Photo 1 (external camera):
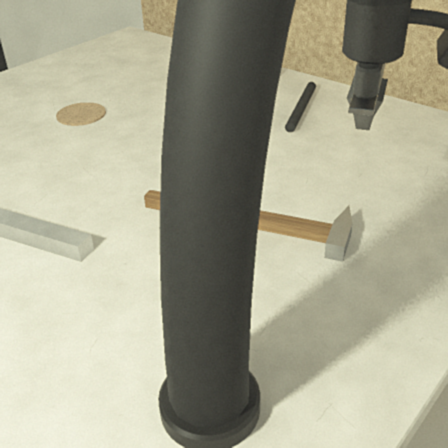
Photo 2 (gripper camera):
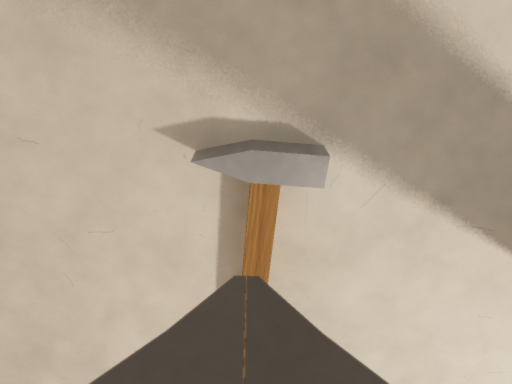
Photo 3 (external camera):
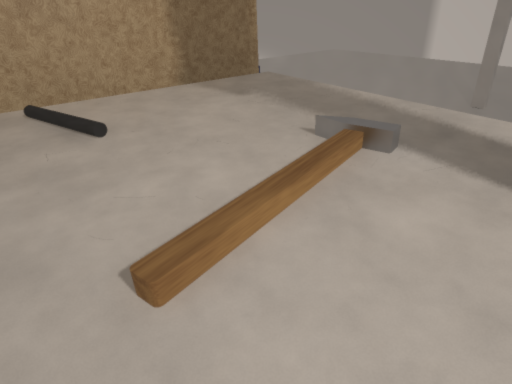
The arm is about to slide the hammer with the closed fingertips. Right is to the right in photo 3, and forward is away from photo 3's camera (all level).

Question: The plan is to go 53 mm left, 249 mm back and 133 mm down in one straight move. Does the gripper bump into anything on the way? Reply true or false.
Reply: false
